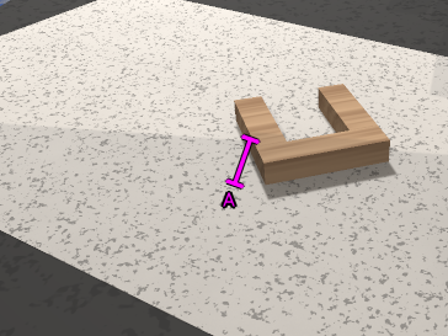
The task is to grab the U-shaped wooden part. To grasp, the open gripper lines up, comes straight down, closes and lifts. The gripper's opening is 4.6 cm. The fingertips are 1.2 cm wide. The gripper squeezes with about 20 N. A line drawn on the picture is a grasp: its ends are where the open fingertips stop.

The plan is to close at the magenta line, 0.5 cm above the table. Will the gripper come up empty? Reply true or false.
true
